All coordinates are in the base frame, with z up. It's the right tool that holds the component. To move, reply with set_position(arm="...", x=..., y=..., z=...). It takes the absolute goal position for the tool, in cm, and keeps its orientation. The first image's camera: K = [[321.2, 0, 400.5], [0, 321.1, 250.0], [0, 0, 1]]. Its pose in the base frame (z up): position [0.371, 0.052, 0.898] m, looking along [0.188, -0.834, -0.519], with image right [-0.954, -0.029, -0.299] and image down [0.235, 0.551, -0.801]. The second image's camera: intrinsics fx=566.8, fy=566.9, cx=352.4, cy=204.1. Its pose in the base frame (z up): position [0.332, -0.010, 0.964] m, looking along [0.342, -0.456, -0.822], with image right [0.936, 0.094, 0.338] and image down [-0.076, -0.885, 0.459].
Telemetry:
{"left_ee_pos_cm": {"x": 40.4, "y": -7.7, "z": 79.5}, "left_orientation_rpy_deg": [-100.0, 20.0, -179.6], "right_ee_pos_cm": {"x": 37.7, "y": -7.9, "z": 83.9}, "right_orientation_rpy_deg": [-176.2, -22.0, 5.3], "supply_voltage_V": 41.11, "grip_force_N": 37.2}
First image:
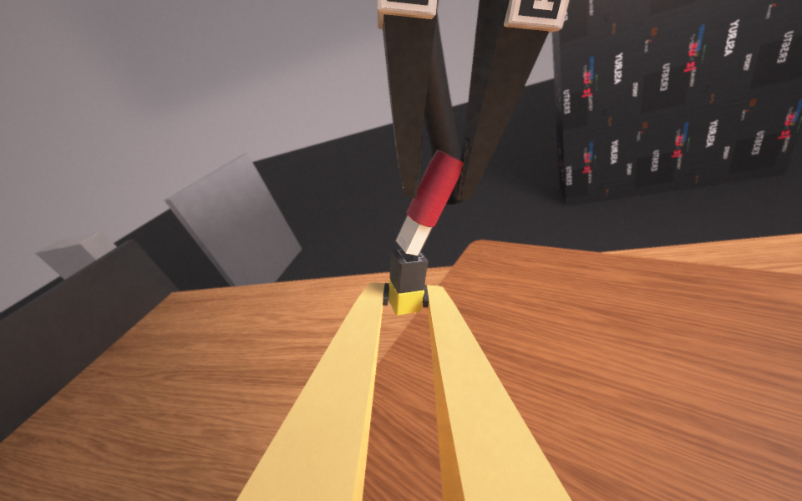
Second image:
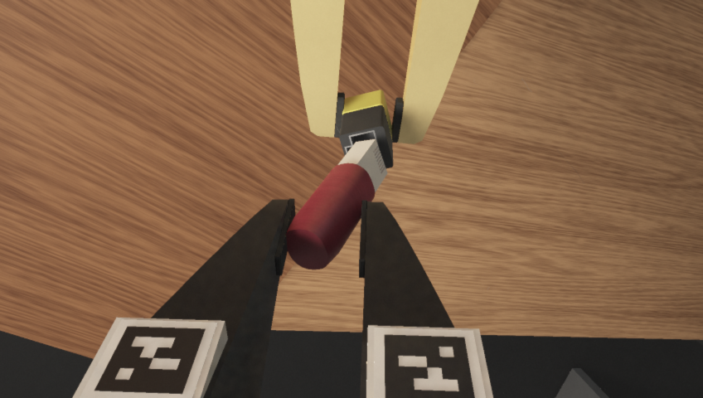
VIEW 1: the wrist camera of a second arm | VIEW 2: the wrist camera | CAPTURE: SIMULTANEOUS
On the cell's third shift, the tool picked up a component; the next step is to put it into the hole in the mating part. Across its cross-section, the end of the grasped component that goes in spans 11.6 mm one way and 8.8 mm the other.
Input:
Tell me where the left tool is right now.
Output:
{"x": 40.4, "y": -7.7, "z": 79.5}

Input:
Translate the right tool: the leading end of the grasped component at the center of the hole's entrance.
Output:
set_position(arm="right", x=37.7, y=-7.9, z=83.5)
